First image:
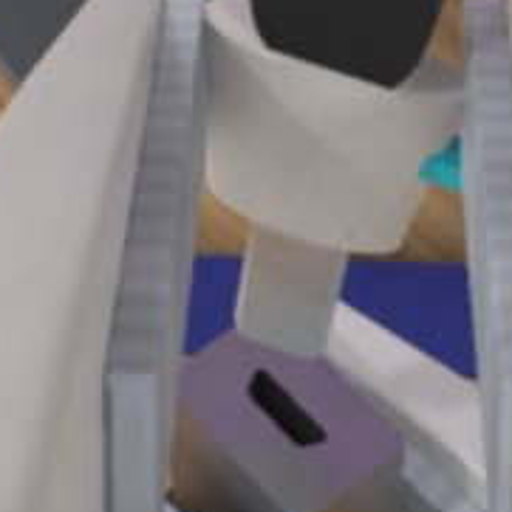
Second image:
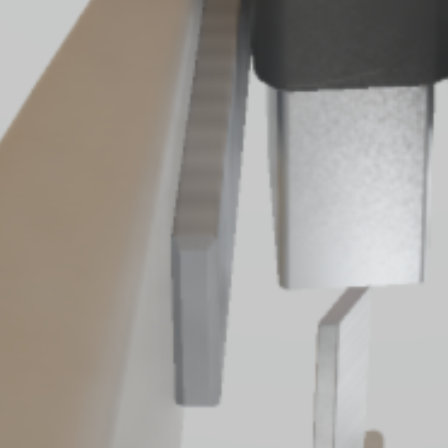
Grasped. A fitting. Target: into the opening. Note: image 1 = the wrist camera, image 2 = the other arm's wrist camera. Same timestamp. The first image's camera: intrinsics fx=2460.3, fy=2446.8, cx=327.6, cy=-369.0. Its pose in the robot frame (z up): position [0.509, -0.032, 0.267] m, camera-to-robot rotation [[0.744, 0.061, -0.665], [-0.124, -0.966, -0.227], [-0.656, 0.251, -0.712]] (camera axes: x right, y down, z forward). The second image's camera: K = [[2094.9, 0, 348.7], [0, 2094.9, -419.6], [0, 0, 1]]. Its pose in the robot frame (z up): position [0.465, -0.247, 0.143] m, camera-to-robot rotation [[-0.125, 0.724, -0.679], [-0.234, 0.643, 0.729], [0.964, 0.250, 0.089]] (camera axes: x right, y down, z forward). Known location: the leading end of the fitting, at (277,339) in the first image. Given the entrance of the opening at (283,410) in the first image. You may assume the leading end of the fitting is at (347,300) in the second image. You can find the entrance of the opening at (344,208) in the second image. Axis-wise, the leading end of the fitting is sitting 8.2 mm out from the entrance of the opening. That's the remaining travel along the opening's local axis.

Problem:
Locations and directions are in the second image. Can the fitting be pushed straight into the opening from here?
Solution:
Not yet. Swing the fitting's rear end 7° farther from the camera, pivoting on its tip. Twist it 32° clockwise, as seen from its rear end. Then slide it straight in.

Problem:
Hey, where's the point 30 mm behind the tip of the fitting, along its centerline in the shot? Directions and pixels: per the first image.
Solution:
(334,62)

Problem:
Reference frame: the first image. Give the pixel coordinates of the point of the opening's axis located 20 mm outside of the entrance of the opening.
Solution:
(282,226)

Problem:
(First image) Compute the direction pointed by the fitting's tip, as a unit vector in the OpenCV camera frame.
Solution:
[-0.12, 0.72, 0.68]

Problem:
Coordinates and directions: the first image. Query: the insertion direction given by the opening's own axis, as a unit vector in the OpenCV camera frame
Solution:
[-0.01, 0.77, 0.64]

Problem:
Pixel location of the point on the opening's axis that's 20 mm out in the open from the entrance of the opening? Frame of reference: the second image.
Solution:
(341,433)

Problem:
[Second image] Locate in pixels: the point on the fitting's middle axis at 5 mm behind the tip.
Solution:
(344,363)

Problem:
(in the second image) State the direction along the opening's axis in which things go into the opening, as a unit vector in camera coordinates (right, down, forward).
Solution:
[0.01, -0.91, -0.41]

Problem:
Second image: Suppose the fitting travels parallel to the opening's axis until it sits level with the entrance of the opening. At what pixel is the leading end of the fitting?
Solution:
(348,205)

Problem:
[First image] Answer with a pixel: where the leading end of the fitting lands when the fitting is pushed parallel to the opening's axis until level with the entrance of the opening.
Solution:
(278,411)
